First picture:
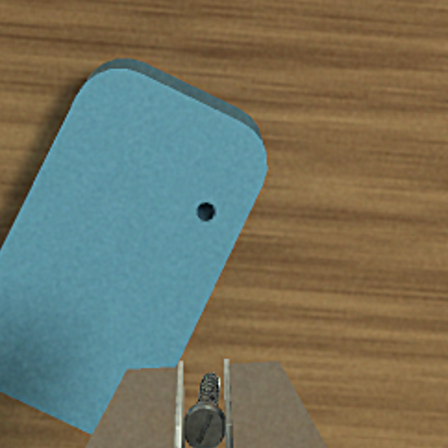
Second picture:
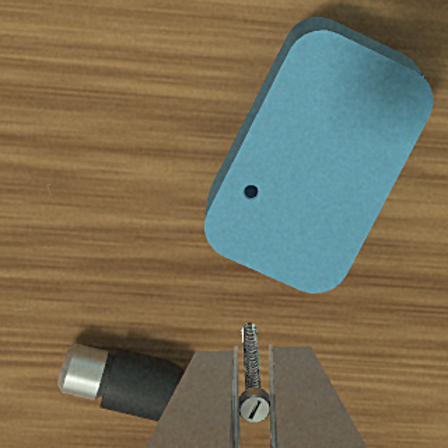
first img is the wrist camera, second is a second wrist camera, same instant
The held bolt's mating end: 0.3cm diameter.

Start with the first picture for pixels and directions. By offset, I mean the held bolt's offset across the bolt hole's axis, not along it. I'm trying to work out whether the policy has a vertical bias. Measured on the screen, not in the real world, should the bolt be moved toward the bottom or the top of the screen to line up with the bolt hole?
Top

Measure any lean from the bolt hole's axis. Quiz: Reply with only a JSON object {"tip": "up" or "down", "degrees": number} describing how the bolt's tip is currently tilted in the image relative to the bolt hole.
{"tip": "down", "degrees": 6}

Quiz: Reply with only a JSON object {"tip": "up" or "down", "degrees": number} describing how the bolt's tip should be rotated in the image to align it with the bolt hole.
{"tip": "up", "degrees": 6}

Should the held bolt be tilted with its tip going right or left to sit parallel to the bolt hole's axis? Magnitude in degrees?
3° left

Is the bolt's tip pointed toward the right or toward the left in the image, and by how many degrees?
Toward the right, 3°
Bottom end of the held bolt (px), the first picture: (210, 382)
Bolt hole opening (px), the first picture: (205, 212)
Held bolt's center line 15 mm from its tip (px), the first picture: (206, 411)
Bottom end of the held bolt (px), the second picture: (249, 328)
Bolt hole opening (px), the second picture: (251, 192)
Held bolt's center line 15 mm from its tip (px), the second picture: (252, 378)
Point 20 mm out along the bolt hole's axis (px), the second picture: (251, 221)
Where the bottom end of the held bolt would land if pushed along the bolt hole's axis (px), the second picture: (249, 174)
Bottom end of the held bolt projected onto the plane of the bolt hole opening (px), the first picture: (207, 237)

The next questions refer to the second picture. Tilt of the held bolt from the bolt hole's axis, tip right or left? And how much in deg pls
3° left
